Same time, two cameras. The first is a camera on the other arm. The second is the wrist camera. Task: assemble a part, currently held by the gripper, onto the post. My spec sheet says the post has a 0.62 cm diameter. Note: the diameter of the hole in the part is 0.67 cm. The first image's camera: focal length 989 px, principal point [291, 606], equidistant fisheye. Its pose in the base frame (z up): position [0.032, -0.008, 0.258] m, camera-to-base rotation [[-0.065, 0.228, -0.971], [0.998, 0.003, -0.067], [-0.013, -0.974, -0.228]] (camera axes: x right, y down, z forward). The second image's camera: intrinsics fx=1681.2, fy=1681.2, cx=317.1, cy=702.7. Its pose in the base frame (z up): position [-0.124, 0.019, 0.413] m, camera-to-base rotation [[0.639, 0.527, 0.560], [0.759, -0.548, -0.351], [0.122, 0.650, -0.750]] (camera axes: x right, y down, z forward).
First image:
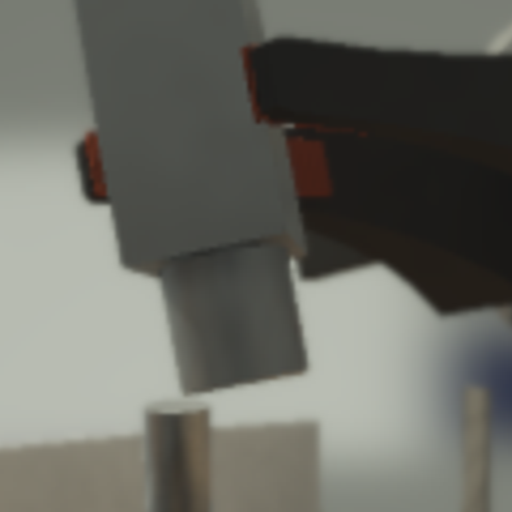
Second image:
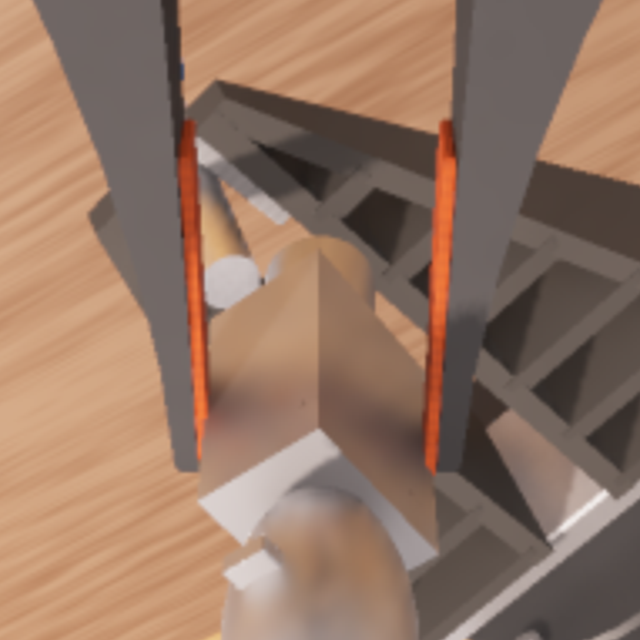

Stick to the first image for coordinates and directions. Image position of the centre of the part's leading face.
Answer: [246, 384]
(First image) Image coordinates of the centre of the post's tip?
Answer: [176, 405]
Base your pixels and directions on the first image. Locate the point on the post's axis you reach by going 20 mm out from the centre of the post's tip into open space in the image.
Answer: [172, 185]
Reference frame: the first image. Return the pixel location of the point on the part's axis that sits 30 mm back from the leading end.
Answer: [183, 52]
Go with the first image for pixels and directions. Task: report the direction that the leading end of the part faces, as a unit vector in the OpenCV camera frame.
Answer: [0.18, 0.96, 0.22]
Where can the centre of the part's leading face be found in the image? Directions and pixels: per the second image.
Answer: [319, 282]
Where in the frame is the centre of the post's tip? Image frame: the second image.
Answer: [230, 282]
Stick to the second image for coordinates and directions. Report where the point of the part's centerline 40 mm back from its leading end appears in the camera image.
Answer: [319, 550]
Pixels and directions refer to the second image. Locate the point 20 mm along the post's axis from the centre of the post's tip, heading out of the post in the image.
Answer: [278, 400]
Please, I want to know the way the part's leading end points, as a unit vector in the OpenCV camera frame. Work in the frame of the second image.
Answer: [0.00, -0.74, 0.67]
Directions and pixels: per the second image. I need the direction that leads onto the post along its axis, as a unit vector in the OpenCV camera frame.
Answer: [-0.26, -0.72, 0.65]
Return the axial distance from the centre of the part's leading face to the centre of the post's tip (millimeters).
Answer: 3.0 mm
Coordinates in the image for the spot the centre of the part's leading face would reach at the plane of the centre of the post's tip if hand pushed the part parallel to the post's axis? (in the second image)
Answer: [311, 266]
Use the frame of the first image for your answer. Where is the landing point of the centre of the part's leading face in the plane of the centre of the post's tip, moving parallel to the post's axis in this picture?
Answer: [246, 418]
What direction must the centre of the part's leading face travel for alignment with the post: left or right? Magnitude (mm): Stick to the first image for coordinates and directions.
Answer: Left, 6.2 mm
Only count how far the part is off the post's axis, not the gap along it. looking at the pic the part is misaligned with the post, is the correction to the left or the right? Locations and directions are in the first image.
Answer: to the left
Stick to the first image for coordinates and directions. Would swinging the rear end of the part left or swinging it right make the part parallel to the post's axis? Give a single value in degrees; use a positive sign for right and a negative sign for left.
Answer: +10
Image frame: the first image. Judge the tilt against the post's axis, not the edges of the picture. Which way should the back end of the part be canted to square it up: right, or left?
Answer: It should be canted right.
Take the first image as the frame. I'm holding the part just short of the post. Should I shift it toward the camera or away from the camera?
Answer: I should shift it away from the camera.
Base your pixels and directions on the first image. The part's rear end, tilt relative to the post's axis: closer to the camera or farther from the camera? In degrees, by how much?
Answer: Farther, 11 deg
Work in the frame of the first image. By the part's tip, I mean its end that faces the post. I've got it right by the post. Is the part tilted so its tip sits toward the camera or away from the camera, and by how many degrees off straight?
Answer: Tip toward the camera, 11°
